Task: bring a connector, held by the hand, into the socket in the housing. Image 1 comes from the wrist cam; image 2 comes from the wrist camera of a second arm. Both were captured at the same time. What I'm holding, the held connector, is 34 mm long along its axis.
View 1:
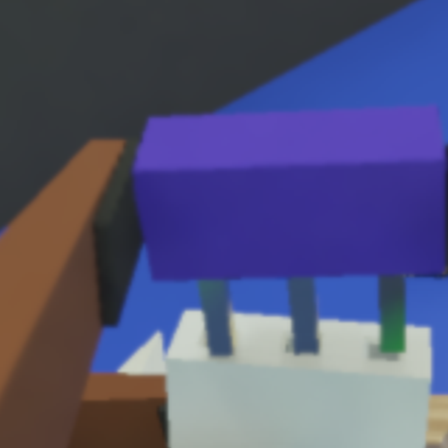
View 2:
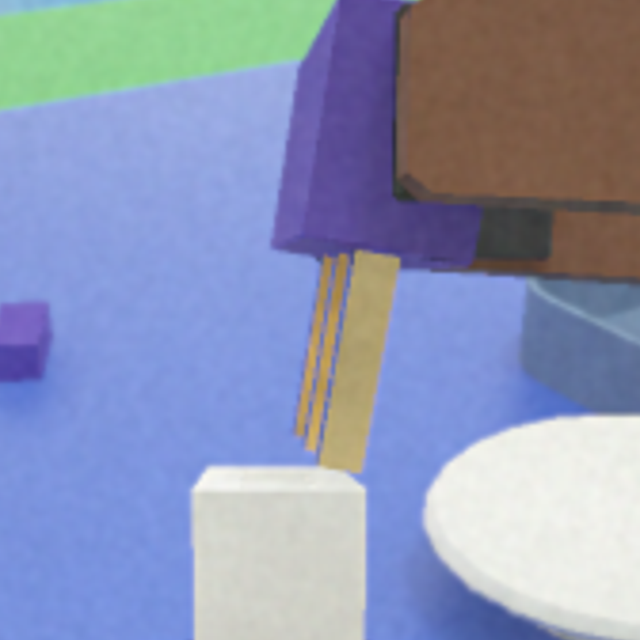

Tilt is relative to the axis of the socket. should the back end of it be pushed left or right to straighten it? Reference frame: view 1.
right
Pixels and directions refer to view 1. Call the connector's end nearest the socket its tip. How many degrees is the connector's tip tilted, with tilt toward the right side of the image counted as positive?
5°
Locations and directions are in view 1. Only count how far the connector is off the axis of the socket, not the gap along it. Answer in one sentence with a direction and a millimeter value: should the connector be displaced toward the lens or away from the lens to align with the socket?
It should be displaced 4.4 mm away from the lens.
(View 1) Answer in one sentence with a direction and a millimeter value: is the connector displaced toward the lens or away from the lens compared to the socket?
It is displaced 4.4 mm toward the lens.
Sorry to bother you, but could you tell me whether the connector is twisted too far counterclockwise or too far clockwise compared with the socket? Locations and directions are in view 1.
Counterclockwise
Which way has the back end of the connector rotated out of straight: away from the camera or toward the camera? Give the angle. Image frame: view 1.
Toward the camera, 9°
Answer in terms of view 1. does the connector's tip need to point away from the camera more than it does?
no
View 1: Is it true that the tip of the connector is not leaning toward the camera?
Yes
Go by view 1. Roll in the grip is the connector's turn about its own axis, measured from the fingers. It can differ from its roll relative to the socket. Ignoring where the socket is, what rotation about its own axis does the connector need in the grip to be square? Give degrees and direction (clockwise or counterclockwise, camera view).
2° counterclockwise
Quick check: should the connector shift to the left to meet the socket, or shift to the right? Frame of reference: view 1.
It should shift to the left.
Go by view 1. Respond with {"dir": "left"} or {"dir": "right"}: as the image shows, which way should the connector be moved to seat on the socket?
{"dir": "left"}
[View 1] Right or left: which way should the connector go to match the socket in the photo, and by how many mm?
Left, 0.9 mm
